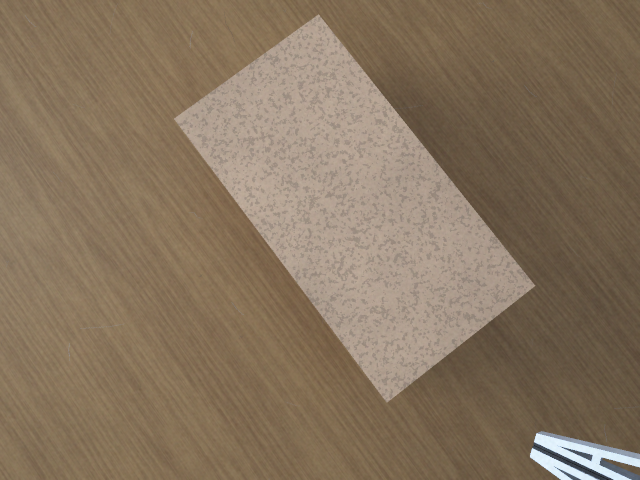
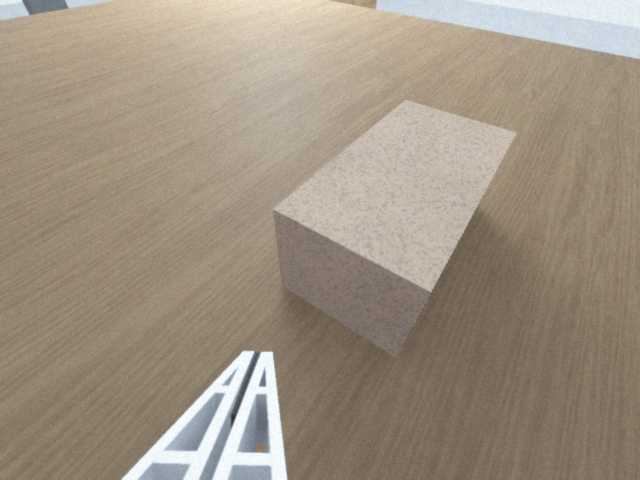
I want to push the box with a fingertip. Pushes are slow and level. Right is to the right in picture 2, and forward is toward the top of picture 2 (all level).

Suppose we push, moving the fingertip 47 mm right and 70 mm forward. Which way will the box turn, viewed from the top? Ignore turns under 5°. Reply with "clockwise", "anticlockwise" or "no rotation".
no rotation

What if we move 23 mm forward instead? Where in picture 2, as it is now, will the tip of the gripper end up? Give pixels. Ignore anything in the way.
(266, 307)
